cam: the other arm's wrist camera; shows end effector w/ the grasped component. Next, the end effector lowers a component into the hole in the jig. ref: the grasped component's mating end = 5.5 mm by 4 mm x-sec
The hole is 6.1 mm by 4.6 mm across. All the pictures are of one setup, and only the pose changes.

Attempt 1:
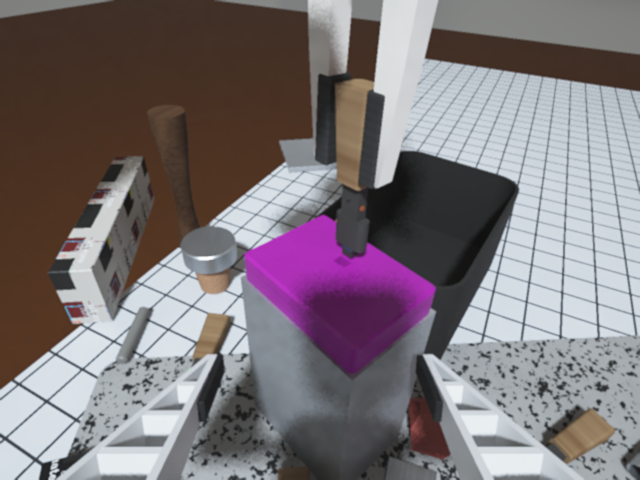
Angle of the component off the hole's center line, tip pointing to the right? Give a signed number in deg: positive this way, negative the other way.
1
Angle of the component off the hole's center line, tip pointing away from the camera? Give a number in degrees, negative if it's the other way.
-4
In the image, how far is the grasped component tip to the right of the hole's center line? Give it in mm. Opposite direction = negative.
2.8
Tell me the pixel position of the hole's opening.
[342, 261]
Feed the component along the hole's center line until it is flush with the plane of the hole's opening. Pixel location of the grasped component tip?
[349, 258]

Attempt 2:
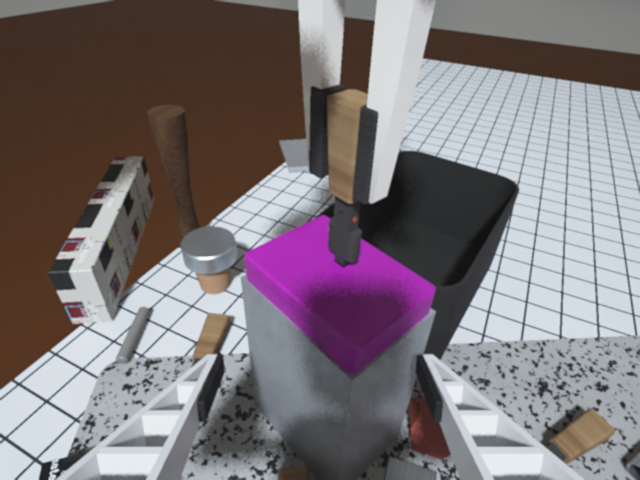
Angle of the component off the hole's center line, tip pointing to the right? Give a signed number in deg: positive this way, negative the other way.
0
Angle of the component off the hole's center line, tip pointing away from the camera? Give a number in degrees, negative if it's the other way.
0
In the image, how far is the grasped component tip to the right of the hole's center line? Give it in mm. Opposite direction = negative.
0.0
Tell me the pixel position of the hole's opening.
[342, 261]
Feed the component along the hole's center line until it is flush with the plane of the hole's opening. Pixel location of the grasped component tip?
[342, 261]

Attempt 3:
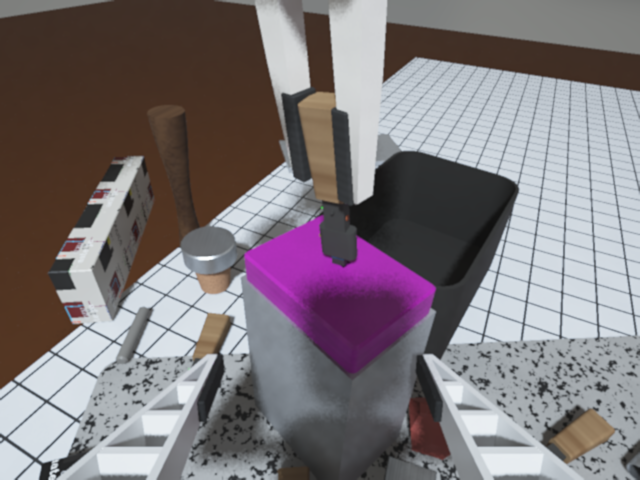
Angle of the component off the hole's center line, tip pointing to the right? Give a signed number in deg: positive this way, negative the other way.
7
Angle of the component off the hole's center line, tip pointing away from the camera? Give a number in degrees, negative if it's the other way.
1
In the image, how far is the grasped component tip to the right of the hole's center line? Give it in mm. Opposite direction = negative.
-0.8
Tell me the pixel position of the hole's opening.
[342, 261]
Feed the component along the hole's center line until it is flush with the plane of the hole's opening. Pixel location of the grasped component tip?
[340, 262]

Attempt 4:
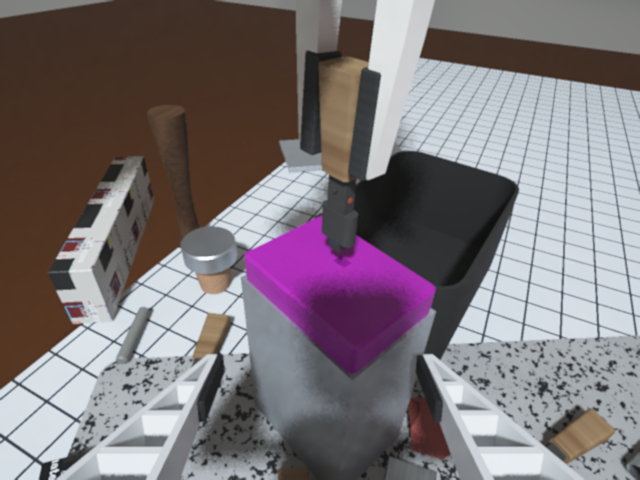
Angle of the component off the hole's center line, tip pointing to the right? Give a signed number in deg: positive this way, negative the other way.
0
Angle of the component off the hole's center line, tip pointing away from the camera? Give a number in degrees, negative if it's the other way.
0
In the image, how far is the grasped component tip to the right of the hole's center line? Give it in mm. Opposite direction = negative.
-2.5
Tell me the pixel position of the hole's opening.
[342, 261]
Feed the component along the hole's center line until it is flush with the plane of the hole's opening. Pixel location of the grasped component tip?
[335, 270]

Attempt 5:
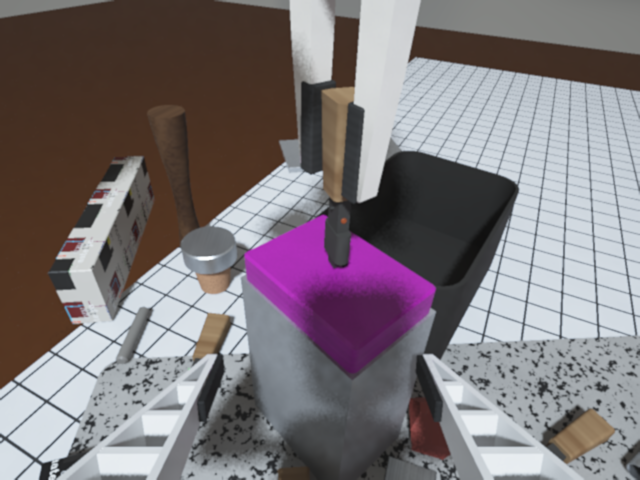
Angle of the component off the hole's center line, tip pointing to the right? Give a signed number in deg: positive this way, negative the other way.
0
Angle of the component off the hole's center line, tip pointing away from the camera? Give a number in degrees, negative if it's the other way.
-2
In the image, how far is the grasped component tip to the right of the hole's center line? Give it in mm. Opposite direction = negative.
-2.9
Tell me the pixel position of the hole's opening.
[342, 261]
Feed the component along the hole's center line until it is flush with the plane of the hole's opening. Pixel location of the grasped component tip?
[334, 266]

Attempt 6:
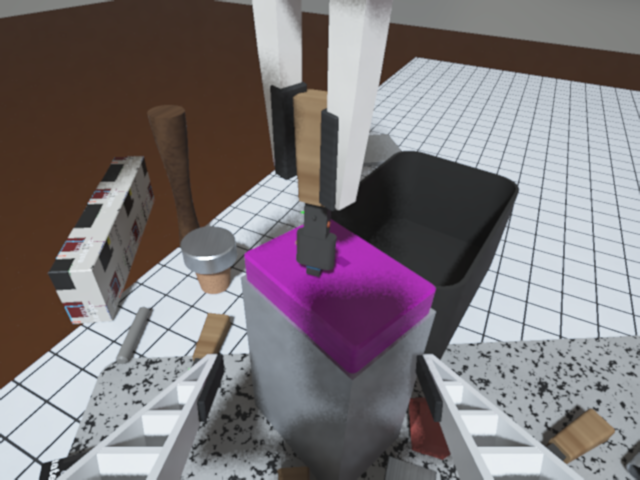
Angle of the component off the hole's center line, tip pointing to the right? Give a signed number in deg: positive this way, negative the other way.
-1
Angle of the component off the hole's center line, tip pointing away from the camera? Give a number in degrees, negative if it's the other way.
-4
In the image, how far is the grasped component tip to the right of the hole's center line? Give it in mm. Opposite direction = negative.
-10.8
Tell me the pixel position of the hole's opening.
[342, 261]
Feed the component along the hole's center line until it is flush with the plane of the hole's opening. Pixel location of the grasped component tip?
[314, 277]

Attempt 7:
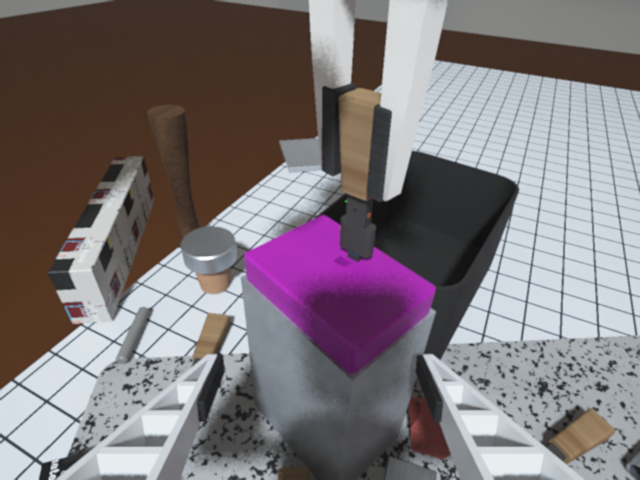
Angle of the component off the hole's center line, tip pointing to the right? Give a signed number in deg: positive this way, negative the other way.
1
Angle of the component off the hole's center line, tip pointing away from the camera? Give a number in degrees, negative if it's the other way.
1
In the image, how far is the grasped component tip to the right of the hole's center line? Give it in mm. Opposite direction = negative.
5.3
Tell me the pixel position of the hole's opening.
[342, 261]
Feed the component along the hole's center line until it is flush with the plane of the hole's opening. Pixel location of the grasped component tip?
[355, 257]

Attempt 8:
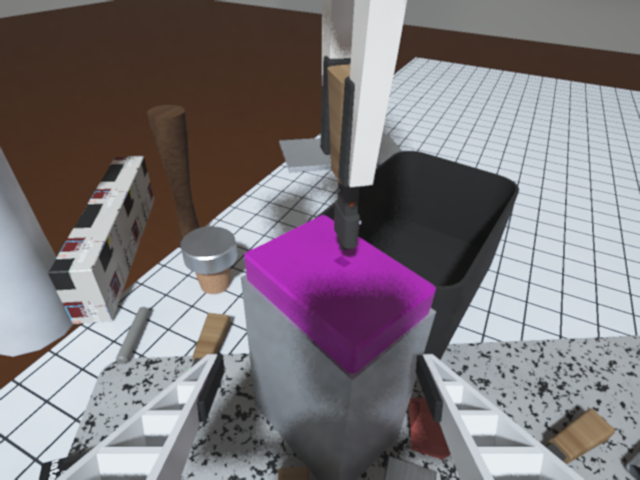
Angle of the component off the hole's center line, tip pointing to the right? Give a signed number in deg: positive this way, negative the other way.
1
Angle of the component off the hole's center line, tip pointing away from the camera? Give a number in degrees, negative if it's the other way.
2
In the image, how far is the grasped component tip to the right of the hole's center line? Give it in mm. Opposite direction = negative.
0.4
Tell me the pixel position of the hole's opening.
[342, 261]
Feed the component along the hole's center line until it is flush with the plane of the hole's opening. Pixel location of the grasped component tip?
[343, 263]
